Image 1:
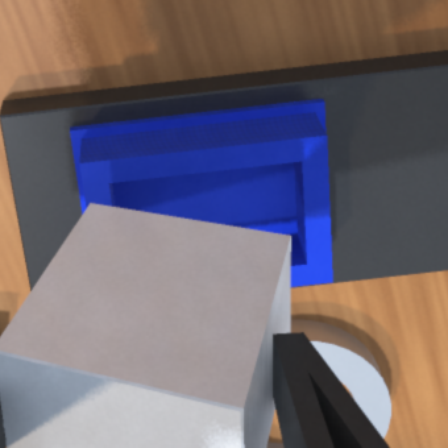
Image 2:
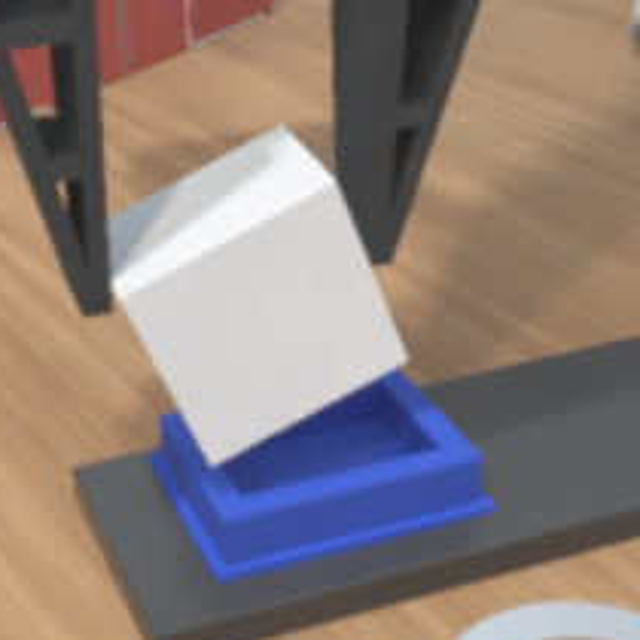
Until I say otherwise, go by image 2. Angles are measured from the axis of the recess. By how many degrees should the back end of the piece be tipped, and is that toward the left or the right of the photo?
20°, toward the right.
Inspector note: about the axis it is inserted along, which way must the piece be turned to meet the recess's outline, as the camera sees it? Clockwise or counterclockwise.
counterclockwise
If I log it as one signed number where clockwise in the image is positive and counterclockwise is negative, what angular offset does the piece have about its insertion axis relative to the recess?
3°
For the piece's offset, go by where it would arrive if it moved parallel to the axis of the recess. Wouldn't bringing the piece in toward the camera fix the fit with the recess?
No
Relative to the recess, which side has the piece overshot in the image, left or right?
Left
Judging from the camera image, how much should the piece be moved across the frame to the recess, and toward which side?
5.0 mm toward the right
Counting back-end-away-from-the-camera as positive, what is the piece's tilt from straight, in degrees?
-9 degrees
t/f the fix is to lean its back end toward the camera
false
